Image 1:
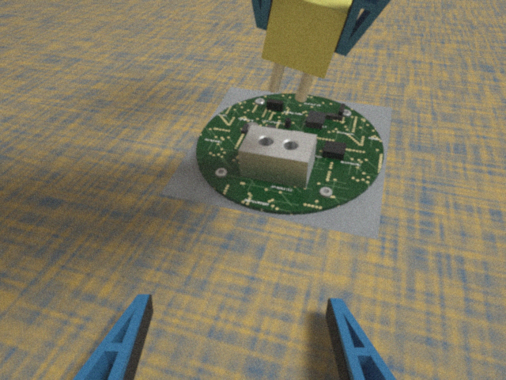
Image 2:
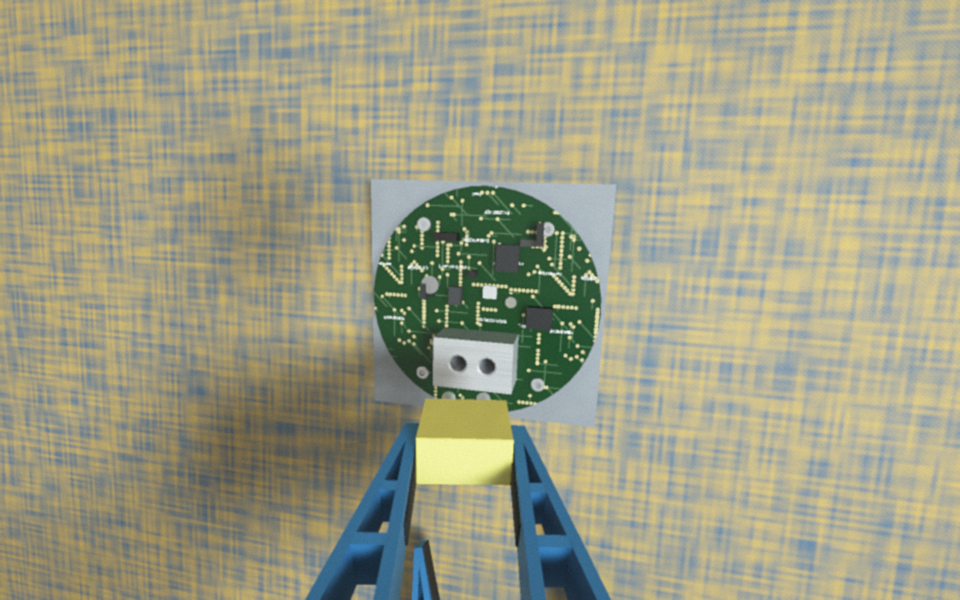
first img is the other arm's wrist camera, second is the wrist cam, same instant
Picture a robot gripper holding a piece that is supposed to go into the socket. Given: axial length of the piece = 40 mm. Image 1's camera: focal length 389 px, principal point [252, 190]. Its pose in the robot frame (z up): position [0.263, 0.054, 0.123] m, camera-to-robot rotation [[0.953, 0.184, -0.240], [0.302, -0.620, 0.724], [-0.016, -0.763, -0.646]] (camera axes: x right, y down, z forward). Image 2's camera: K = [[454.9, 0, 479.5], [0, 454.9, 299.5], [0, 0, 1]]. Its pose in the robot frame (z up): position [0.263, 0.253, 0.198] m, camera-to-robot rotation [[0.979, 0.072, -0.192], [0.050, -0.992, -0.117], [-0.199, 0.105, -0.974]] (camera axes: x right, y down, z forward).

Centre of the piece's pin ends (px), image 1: [286, 94]
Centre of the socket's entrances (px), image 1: [278, 142]
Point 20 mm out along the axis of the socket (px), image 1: [278, 106]
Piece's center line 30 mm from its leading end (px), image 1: [306, 24]
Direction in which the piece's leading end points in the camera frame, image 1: [-0.17, 0.65, 0.74]
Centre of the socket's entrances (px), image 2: [472, 365]
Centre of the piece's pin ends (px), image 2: [465, 398]
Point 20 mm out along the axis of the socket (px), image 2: [459, 383]
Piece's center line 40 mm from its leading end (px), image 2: [464, 461]
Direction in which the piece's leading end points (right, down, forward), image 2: [-0.02, -0.20, 0.98]
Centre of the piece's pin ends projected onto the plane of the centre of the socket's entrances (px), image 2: [481, 371]
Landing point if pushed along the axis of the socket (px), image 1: [285, 146]
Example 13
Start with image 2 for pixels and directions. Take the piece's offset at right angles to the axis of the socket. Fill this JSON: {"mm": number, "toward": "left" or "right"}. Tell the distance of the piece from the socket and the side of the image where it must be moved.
{"mm": 4.0, "toward": "left"}
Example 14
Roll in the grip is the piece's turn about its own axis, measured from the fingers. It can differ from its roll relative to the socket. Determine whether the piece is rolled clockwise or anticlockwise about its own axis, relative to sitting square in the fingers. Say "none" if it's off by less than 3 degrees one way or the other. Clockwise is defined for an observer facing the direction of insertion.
none
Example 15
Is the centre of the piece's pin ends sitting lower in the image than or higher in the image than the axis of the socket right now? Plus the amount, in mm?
Lower, 2.0 mm
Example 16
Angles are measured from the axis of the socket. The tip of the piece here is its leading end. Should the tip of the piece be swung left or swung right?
It should be swung right.
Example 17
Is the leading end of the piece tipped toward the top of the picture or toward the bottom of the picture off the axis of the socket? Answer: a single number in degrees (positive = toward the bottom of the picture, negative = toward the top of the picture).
0
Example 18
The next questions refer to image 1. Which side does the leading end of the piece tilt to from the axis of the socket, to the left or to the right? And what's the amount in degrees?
Left, 12 degrees
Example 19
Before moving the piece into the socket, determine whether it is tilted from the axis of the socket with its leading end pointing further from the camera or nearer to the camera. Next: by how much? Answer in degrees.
Further, 3 degrees
